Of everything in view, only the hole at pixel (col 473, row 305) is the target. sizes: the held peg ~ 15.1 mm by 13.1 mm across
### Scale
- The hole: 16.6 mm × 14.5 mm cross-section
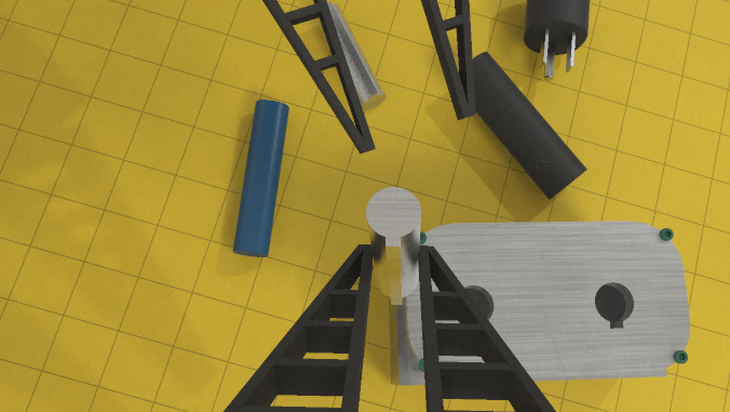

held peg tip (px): (397, 278)
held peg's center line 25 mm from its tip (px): (395, 250)
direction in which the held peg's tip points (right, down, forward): [0.02, 0.33, 0.94]

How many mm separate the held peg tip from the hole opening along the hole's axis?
Unclear from nearly end-on: probably 15 to 38 mm. A side view would settle it.
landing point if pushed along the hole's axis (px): (391, 288)
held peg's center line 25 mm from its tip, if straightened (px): (404, 263)

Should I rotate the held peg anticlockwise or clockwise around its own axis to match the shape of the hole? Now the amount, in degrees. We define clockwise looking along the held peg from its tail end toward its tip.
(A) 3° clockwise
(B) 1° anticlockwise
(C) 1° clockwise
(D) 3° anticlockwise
D

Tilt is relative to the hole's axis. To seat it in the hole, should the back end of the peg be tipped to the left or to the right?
right

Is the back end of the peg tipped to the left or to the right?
left

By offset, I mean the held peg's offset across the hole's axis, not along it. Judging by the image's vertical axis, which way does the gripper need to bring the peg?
Down

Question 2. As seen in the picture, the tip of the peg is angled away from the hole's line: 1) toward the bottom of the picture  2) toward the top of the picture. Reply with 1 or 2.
1

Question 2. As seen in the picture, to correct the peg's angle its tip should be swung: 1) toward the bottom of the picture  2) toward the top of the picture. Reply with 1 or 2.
2
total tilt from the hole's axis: 10°
